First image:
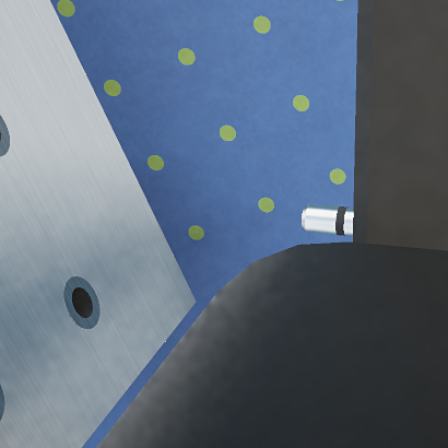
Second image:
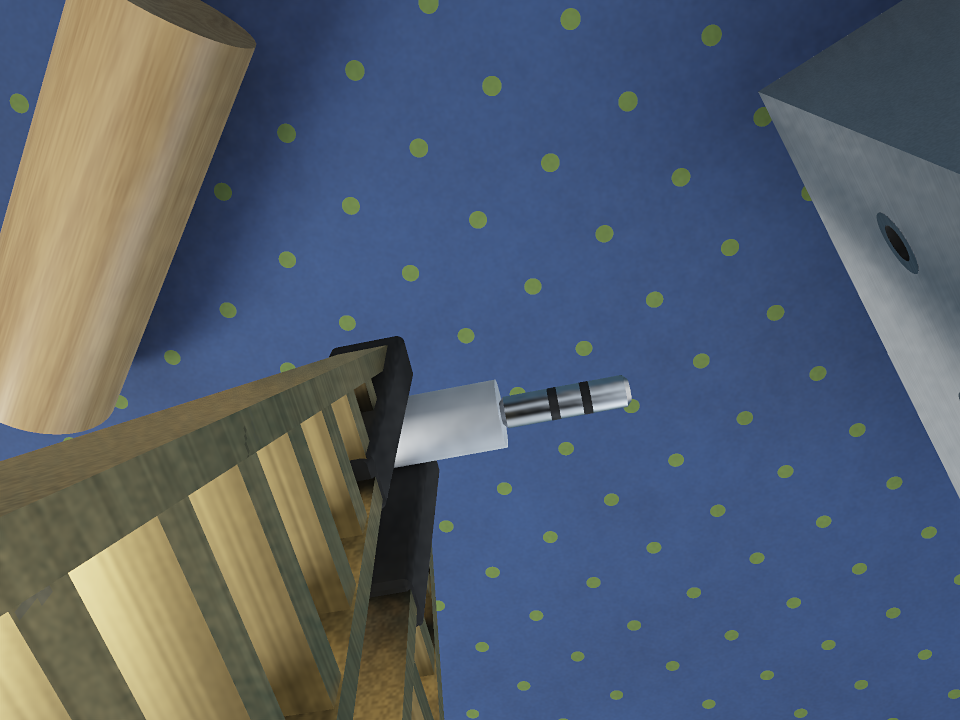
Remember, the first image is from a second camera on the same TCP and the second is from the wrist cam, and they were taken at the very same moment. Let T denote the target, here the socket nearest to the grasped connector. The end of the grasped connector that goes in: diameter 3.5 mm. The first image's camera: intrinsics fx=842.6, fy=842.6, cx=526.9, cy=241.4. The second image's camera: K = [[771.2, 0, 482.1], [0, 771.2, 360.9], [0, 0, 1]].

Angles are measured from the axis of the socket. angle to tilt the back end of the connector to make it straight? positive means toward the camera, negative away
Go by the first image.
+5°

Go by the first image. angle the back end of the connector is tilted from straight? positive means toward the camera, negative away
-5°

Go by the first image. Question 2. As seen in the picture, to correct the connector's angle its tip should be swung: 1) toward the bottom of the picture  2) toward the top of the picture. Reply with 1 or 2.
1

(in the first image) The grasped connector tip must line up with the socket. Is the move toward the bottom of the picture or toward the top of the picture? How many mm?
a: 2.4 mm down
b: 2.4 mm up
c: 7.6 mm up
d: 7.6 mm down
a

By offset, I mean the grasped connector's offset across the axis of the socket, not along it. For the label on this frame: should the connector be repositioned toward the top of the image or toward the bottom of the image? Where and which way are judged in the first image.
Bottom

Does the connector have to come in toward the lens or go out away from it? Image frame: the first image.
in

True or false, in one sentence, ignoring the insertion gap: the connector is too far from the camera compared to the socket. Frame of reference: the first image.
True, it is too far from the camera.

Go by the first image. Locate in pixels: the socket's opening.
[82, 302]

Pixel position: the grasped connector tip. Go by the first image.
[304, 217]

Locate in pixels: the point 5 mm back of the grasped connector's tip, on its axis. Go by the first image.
[345, 221]

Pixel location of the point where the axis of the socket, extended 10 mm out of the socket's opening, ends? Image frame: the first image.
[157, 280]

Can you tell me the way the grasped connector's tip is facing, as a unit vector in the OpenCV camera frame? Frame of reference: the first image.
[-1.00, -0.09, -0.04]

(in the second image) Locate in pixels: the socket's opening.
[897, 243]

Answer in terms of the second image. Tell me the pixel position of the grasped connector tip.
[629, 389]

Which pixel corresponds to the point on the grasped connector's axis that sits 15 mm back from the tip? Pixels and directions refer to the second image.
[492, 415]

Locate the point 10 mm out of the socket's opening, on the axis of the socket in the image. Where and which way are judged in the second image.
[797, 298]

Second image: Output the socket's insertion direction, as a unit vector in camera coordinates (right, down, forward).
[0.83, -0.49, -0.26]

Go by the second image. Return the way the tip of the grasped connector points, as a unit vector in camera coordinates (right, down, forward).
[0.98, -0.19, -0.09]

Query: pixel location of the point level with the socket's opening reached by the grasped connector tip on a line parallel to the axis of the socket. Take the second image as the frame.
[889, 247]

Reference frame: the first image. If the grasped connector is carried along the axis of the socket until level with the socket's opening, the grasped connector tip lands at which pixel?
[87, 281]

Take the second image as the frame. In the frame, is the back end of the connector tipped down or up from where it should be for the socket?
up
